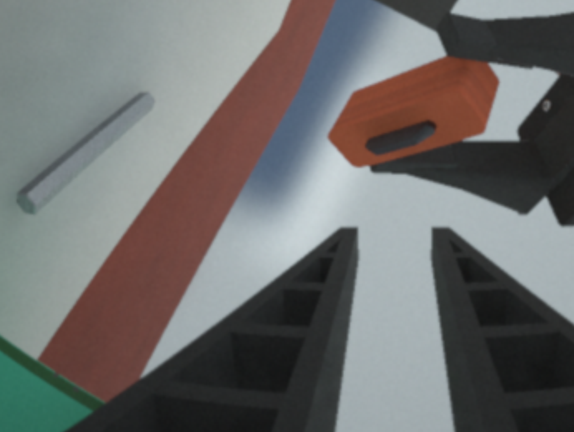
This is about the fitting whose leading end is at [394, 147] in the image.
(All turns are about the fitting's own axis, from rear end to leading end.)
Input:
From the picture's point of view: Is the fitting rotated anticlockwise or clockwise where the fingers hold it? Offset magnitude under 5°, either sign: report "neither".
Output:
Clockwise

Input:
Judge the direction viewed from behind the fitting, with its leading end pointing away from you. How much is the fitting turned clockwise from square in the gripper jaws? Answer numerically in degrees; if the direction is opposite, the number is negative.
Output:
-30

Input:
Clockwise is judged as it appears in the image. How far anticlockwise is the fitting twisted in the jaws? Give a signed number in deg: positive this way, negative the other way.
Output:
-30

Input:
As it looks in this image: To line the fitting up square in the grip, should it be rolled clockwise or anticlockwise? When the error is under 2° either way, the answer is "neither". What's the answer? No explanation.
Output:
Anticlockwise
